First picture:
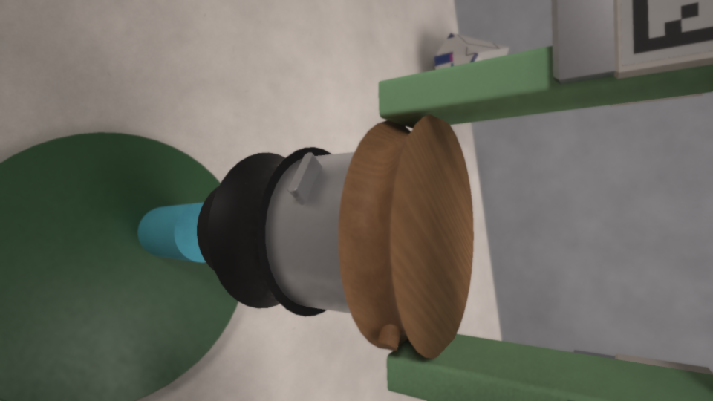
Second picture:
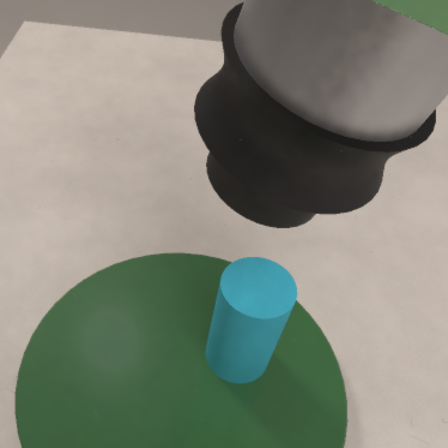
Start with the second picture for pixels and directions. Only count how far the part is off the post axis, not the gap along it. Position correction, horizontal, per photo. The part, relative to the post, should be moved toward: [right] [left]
Right
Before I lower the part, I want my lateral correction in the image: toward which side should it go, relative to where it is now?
The right.
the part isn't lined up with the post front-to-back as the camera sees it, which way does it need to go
forward, toward the camera
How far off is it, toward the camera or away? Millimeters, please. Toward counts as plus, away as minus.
-2 mm
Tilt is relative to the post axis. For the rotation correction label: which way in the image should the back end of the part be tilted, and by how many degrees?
Left, 13°
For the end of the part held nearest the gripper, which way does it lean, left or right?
right
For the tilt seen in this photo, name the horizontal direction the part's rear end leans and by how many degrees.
Right, 13°
